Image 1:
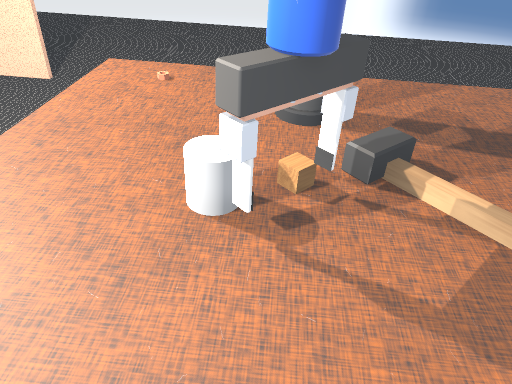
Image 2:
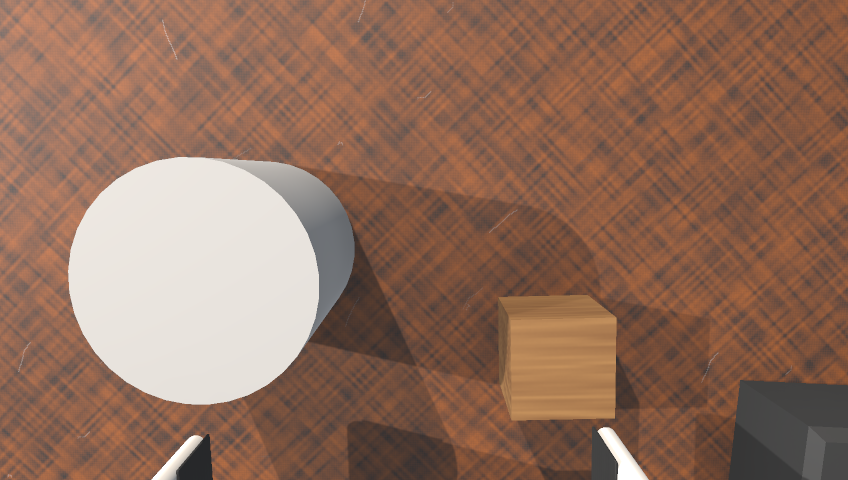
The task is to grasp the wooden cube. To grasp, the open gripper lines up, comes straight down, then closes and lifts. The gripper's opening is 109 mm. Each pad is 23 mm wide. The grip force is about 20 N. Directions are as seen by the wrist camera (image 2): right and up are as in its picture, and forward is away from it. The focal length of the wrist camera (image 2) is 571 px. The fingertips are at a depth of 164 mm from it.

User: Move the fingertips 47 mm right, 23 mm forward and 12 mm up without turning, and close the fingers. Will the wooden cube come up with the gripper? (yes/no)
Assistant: yes

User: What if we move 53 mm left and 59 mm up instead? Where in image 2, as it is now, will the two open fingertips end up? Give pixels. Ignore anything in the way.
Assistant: (28, 267) and (406, 258)
